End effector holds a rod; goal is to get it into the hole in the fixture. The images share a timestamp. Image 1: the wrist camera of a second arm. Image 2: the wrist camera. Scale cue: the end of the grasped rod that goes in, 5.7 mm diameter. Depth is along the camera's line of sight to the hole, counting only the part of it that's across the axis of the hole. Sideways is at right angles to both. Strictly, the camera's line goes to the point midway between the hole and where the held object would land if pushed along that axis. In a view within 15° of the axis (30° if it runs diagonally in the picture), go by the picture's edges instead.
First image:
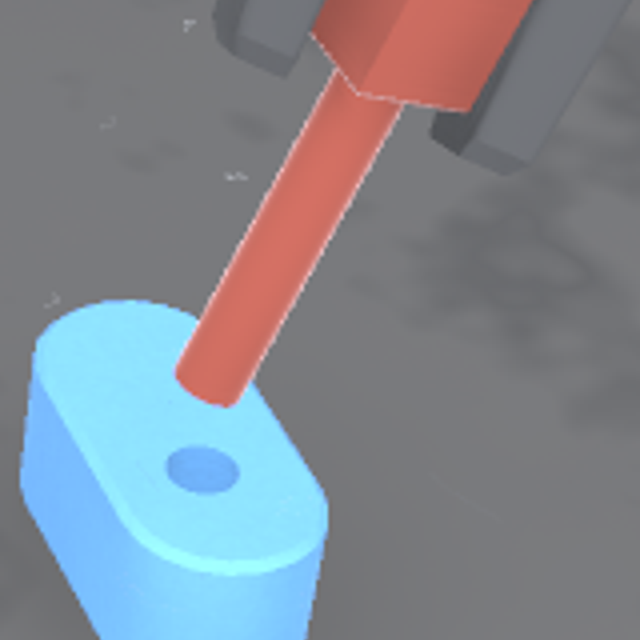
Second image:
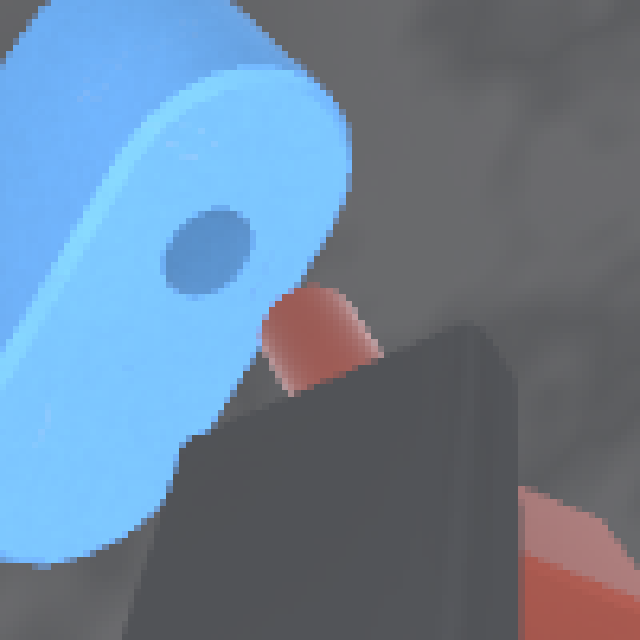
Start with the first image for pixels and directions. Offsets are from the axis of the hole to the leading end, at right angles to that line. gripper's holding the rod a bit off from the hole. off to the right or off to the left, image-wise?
to the left
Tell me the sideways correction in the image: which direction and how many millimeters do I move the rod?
Right, 0.7 mm
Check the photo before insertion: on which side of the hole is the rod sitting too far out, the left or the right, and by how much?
The left, 0.7 mm
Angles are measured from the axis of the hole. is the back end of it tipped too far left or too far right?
right
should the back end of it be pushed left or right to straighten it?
left
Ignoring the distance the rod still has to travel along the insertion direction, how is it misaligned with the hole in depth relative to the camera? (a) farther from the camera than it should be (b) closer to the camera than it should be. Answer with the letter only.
b
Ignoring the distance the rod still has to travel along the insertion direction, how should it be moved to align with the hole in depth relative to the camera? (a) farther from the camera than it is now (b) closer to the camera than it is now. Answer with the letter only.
a
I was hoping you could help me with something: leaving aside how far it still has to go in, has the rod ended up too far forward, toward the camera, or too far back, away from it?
forward
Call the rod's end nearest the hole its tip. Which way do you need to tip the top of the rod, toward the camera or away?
toward
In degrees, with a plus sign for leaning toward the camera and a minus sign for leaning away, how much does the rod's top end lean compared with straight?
-9°
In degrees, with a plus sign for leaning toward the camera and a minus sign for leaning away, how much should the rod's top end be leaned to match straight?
+9°
